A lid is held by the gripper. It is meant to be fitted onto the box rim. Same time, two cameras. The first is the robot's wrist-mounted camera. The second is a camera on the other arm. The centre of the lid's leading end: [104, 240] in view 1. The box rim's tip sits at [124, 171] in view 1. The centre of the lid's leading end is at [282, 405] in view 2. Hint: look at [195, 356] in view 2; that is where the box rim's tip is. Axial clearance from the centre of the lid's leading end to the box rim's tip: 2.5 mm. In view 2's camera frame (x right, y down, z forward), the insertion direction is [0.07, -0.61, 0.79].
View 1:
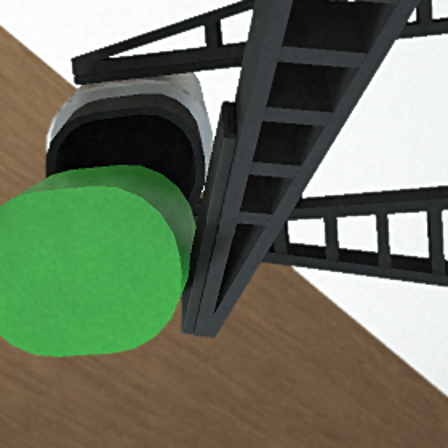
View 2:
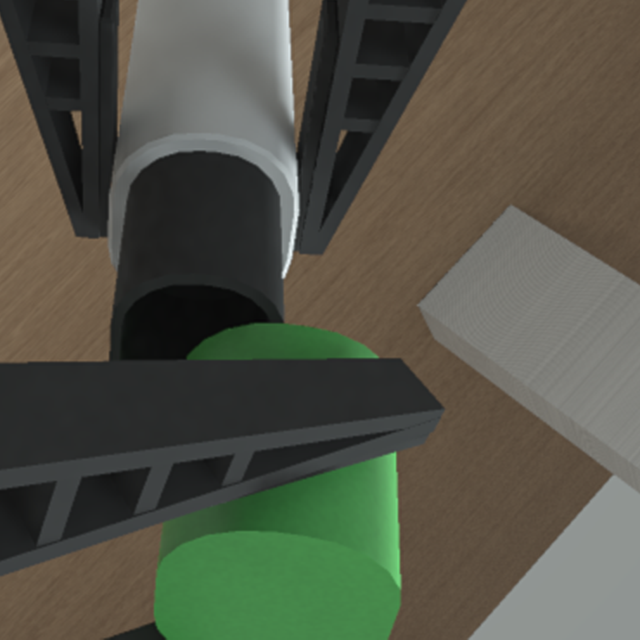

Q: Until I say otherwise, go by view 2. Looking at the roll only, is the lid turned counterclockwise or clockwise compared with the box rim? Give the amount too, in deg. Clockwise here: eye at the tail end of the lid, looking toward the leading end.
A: 0 degrees
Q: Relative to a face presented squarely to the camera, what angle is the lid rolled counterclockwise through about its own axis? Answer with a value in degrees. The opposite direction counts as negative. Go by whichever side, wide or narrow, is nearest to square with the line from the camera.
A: -4
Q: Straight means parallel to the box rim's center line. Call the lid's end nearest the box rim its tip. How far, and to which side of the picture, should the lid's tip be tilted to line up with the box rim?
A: 3° to the left
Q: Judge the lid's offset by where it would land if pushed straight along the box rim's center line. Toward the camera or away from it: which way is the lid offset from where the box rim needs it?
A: Away
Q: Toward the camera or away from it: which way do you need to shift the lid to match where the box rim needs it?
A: Toward
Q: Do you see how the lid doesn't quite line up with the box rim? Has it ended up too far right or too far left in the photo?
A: It's ended up too far right.
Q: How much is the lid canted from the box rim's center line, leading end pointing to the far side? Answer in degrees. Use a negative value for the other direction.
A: -6
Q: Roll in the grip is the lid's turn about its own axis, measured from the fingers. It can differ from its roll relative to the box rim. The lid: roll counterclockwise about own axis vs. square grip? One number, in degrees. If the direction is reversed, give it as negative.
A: 12
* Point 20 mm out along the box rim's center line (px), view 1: [119, 192]
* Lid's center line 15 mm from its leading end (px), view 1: [88, 257]
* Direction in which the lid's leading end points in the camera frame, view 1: [0.20, -0.21, 0.96]
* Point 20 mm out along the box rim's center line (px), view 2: [188, 490]
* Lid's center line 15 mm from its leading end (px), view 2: [277, 513]
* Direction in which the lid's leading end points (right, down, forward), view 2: [0.13, -0.68, 0.72]
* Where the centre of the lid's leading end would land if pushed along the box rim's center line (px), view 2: [282, 390]
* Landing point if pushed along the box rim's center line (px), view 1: [105, 237]
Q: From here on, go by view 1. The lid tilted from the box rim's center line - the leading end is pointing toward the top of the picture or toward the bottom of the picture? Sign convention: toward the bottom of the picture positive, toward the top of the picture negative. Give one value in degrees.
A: 2
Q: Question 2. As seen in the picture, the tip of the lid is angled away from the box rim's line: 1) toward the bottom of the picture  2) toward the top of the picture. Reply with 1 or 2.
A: 1
